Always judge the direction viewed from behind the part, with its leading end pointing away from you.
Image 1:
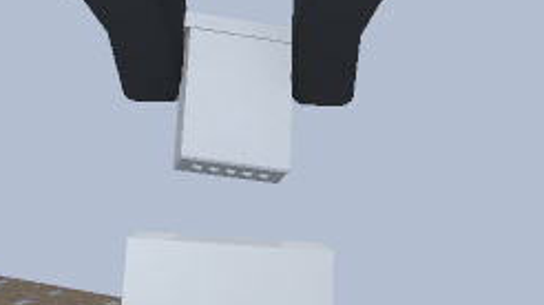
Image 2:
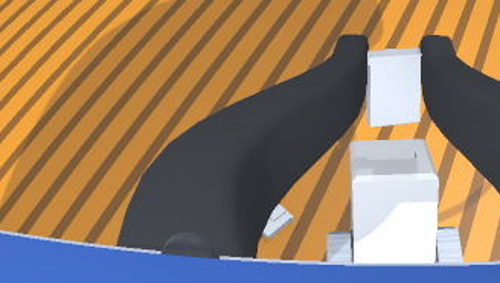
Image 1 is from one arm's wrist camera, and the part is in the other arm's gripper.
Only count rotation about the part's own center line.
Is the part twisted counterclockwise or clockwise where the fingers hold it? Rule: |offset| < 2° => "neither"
counterclockwise
